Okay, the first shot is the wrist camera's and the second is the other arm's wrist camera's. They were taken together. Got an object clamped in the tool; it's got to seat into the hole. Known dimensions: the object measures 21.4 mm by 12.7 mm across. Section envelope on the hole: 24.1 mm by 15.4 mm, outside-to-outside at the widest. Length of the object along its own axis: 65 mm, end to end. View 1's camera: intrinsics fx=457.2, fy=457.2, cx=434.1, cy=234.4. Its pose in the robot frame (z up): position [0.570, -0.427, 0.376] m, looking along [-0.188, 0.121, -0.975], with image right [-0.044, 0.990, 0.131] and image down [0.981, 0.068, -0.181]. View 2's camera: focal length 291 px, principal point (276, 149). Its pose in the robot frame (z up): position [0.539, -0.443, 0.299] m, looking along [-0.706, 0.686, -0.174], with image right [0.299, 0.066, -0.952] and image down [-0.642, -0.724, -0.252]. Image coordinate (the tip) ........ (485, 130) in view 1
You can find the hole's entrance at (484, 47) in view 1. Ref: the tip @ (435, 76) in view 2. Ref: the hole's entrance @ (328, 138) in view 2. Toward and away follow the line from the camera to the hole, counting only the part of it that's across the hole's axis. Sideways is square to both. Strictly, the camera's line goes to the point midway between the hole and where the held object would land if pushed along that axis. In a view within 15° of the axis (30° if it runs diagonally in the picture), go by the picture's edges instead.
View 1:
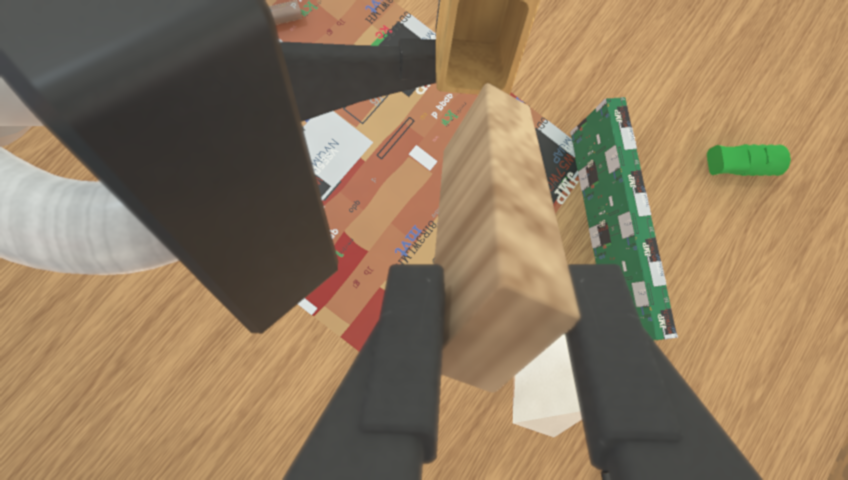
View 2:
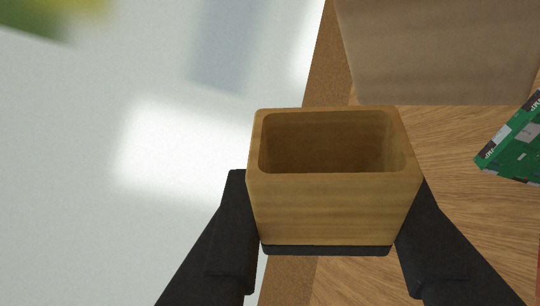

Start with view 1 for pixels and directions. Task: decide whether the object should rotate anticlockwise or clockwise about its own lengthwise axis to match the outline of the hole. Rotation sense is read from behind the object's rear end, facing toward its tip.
Anticlockwise

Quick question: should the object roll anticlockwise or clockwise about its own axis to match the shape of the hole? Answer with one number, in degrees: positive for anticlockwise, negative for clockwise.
21

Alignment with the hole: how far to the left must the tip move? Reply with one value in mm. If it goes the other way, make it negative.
-1.7

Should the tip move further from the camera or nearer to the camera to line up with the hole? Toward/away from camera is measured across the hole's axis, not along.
Nearer

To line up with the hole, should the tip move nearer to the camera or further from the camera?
Nearer

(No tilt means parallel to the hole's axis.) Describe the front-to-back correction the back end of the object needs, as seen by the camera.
Leaning away from the camera

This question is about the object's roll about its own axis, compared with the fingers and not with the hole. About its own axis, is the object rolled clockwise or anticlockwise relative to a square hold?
Clockwise

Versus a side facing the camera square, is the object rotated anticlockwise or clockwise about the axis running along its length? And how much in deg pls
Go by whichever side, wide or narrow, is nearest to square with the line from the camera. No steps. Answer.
Clockwise, 35°

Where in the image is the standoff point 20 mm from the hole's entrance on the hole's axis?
(490, 108)

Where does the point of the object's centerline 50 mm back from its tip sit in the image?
(493, 269)

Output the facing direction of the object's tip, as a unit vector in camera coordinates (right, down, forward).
[0.06, -0.64, 0.77]

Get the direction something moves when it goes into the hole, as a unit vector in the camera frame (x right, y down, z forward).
[-0.01, -0.84, 0.54]

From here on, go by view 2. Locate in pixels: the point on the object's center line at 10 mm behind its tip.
(437, 17)

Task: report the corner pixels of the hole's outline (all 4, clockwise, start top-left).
(263, 113), (388, 109), (410, 171), (256, 173)

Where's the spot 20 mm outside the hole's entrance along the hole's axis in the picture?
(336, 26)

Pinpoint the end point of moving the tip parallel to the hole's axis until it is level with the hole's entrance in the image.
(417, 125)

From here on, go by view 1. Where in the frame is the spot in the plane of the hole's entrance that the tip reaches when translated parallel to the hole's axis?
(482, 102)

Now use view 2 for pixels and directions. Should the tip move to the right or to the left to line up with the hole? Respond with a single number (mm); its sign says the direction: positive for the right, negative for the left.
-14.3
